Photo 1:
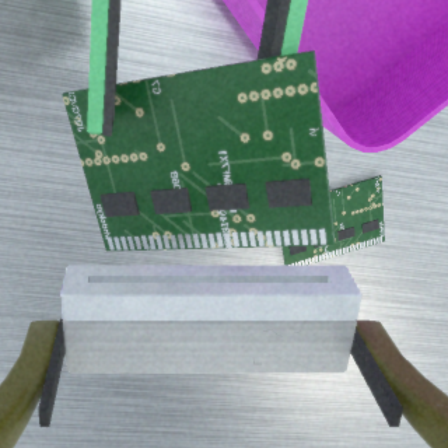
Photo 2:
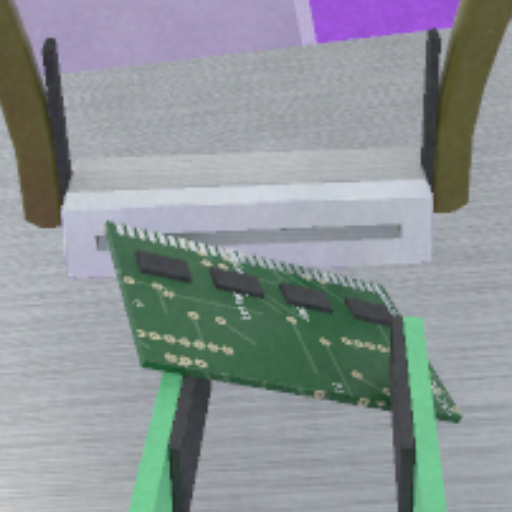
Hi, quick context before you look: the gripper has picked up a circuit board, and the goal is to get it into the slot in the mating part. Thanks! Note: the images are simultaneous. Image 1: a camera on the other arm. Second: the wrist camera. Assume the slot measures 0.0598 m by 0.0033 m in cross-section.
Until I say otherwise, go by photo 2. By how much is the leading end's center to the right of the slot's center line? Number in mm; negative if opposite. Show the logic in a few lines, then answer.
Leading end at (251, 257), slot at (250, 237)
Gap along the axis ≈ 9.0 mm
Pushed straight in, it lands at (250, 235)
Its miss has a component of 0.0 px to the left
Scale that way ≈ 5.12 px/mm
Offset = 0.0 / 5.12 = 0.0 mm
Answer: 0.0
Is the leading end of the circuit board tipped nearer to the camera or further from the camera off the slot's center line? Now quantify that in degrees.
4° nearer
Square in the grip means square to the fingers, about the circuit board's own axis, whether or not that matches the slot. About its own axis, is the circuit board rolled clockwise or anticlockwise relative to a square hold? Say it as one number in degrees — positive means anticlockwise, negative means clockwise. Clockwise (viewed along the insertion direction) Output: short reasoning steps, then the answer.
Across its leading end, its midline runs from (110, 224) to (376, 287)
Square in the fingers, that would run from (100, 284) to (391, 232)
So it's rolled about 26° clockwise
Answer: -26
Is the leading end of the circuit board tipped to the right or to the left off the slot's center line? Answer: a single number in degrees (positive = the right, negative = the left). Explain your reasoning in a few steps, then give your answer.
Leading end at (251, 257)
30 mm back along its center line: (295, 354)
If it were straight, that would be at (253, 348)
The difference has a component of 41.3 px to the right
At about 6.04 px/mm, that's 41.3 / 6.04 = 6.8 mm
Its back end leans asin(6.8 / 30) = 13° that way, so its leading end points to the left
Answer: -13
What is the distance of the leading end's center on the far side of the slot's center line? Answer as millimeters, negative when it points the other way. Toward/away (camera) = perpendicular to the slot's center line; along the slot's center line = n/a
-0.5
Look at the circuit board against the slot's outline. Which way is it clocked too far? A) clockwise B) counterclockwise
A
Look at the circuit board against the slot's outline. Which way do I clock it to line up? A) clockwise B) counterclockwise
B
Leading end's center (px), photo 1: (211, 247)
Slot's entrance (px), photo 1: (209, 279)
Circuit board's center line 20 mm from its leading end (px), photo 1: (195, 167)
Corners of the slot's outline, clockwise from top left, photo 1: (88, 276), (328, 276), (331, 282), (87, 282)
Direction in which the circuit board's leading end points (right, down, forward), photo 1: [0.23, 0.86, 0.45]
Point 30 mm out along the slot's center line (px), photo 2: (253, 320)
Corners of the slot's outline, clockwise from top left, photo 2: (95, 235), (402, 223), (401, 238), (96, 250)
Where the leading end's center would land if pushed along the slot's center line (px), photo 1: (209, 280)
